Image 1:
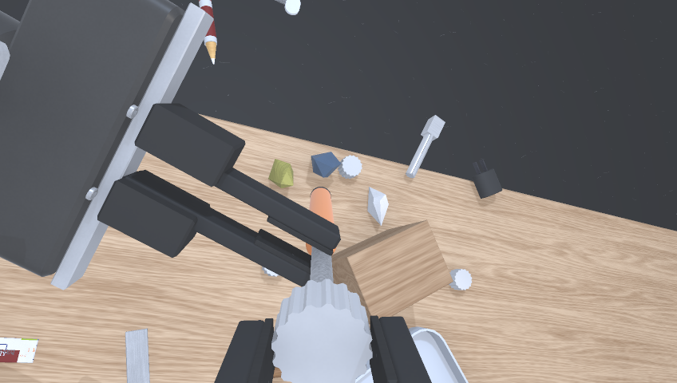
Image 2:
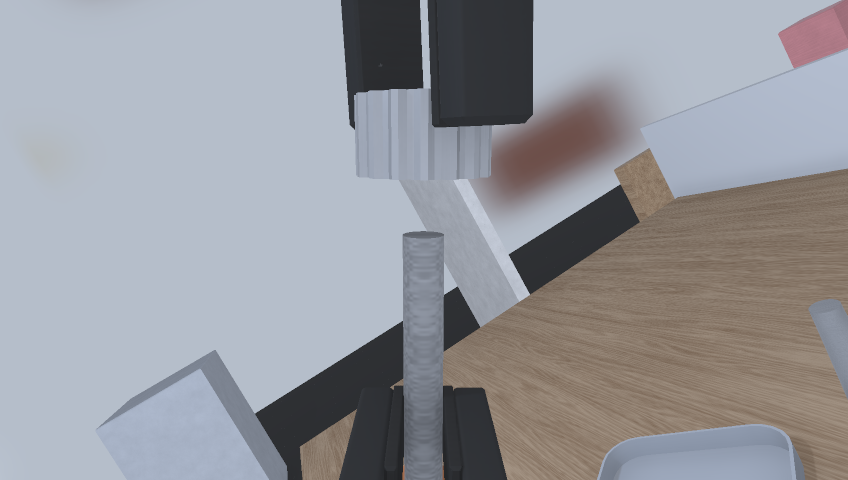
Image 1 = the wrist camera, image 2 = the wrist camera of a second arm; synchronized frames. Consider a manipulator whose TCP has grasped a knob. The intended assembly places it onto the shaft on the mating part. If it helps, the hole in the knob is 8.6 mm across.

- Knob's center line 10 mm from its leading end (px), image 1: (322, 339)
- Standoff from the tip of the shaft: 11.7 mm
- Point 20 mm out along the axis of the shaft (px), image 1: (322, 336)
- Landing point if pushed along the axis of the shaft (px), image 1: (321, 301)
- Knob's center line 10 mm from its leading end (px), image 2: (423, 122)
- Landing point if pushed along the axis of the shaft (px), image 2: (423, 234)
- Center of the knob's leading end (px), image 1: (322, 320)
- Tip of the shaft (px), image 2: (423, 234)
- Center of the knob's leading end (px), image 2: (423, 175)
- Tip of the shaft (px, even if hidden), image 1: (321, 301)
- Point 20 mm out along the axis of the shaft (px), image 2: (423, 131)
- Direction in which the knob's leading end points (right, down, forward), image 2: [0.00, 0.98, 0.19]
